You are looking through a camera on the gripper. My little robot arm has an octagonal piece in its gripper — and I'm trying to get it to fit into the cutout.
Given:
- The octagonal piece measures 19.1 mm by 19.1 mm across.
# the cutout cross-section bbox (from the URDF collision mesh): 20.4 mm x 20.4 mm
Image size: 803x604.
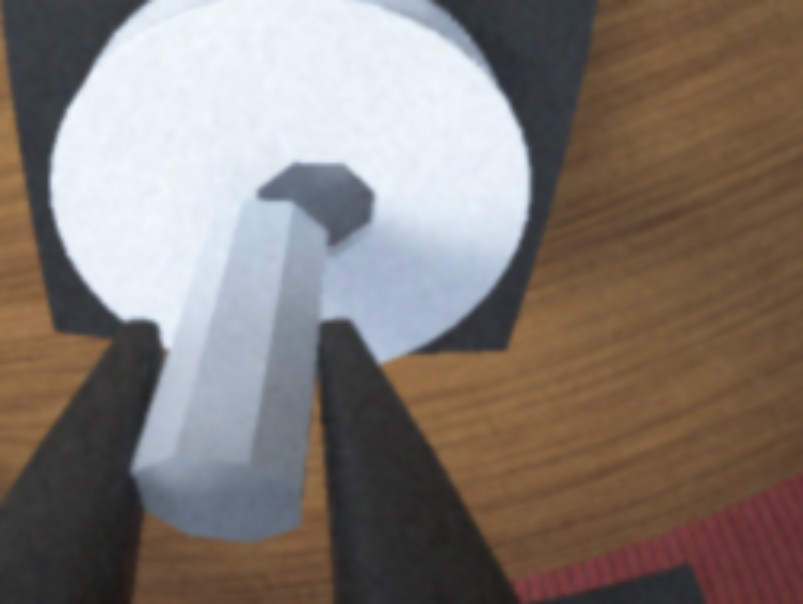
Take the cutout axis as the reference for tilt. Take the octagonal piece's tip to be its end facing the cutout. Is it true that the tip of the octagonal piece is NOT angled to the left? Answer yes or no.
yes

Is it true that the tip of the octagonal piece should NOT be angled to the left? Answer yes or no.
no

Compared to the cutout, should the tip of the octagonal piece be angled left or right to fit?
Left.

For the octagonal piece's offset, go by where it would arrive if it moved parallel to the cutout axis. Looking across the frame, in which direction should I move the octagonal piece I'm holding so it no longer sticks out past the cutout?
To the right.

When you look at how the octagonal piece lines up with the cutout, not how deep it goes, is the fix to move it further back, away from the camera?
No
